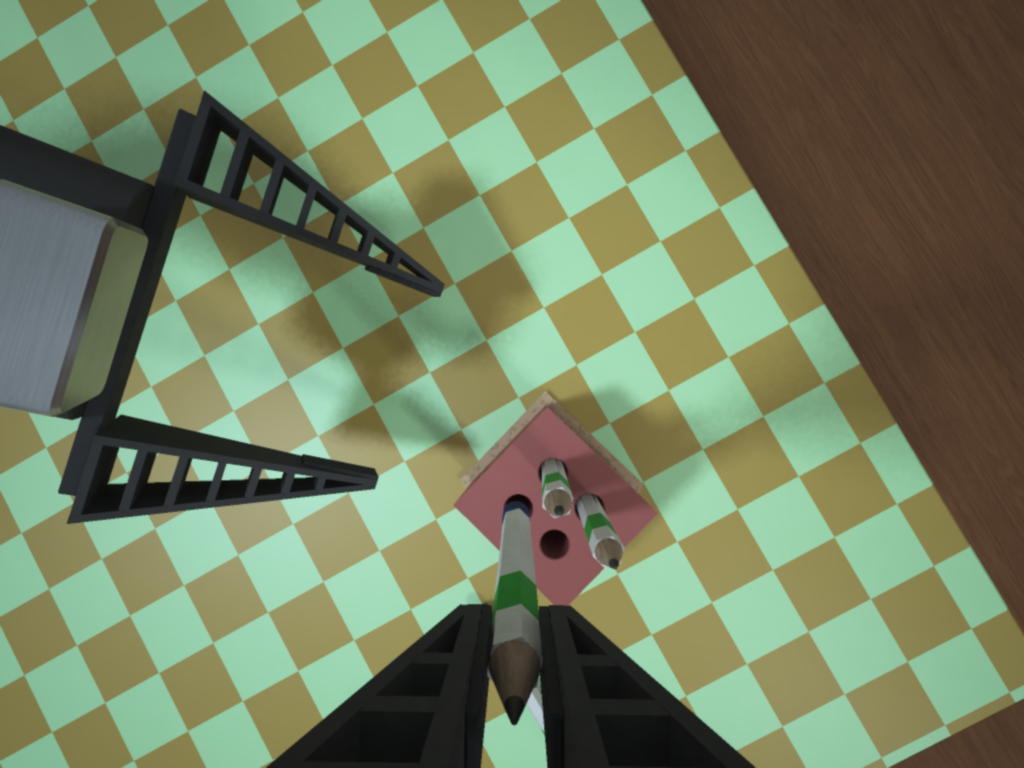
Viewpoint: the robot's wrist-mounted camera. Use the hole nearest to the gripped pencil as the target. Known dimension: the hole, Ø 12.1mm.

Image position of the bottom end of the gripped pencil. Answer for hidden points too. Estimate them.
(515, 513)
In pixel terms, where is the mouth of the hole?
(518, 508)
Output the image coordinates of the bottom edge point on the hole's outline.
(518, 523)
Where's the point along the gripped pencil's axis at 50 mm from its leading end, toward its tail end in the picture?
(515, 560)
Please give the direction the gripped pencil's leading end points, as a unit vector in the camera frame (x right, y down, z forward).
[0.01, 0.03, 1.00]
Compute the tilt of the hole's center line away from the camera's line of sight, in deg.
13°
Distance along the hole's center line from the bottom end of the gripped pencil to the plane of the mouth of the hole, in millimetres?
Can't tell exactly when looking along the axis: roughly 8 to 30 mm. A side view would settle it.
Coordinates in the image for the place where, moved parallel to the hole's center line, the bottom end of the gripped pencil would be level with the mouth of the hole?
(518, 499)
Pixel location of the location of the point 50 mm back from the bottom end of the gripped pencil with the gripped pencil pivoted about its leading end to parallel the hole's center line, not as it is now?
(506, 560)
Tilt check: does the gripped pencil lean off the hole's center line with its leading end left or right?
Left
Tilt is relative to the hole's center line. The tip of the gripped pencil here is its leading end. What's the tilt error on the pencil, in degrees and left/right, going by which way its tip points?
3° left
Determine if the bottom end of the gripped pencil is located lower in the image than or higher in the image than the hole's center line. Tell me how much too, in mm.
Higher, 4 mm
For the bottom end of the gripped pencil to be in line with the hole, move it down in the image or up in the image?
Down
